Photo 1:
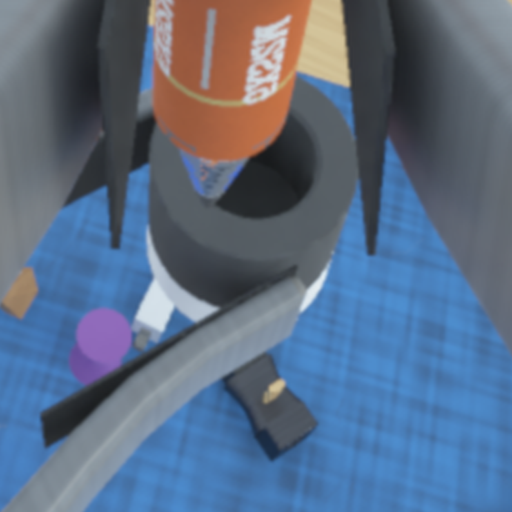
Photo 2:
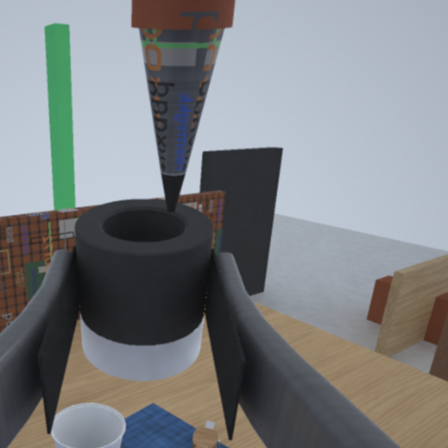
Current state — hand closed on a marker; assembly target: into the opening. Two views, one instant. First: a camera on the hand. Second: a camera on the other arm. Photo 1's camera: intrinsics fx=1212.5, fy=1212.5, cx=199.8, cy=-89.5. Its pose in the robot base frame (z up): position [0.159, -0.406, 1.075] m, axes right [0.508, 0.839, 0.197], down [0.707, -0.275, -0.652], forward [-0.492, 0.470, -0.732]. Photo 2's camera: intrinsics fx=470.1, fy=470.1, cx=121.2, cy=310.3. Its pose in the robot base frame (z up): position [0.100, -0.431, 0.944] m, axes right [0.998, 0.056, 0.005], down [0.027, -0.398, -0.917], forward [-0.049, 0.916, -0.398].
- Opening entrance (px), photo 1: (254, 156)
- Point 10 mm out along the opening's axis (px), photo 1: (260, 126)
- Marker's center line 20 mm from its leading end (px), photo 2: (177, 102)

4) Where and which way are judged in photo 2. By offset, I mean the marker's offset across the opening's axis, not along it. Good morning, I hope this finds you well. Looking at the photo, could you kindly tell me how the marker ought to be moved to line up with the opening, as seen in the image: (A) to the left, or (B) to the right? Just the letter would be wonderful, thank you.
A

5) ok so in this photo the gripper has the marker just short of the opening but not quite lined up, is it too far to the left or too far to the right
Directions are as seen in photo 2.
too far to the right

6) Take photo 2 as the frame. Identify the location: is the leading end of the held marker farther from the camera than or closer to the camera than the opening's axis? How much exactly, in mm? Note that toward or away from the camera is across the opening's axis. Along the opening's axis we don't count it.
12 mm closer

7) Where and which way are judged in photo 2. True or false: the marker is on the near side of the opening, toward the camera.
True
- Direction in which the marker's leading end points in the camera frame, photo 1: [-0.04, 0.59, 0.80]
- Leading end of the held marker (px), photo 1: (207, 203)
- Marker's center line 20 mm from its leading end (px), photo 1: (215, 140)
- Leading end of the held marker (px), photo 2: (171, 210)
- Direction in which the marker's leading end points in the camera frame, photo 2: [0.01, 0.83, 0.56]
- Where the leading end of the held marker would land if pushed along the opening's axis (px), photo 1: (204, 224)
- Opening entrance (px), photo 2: (143, 222)
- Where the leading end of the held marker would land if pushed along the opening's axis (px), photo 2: (169, 246)
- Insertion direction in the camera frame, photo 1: [-0.04, 0.59, 0.80]
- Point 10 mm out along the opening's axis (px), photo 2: (144, 179)

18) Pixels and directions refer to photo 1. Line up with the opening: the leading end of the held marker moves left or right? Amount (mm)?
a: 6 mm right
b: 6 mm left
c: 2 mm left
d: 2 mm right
a

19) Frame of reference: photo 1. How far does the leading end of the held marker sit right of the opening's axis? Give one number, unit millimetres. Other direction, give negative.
-6

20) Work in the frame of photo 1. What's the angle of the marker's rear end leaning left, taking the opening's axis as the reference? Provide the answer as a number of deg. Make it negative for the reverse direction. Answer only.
0

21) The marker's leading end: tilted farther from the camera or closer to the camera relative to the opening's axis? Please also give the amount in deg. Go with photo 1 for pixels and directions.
0 deg
